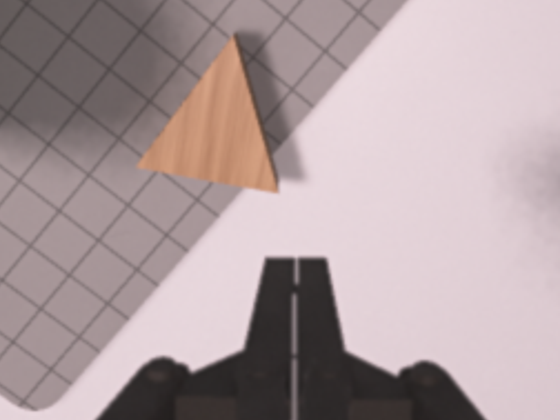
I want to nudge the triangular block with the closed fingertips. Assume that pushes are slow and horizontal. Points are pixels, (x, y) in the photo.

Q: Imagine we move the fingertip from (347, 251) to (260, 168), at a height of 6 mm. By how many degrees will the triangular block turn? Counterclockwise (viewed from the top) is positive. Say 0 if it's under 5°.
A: 0
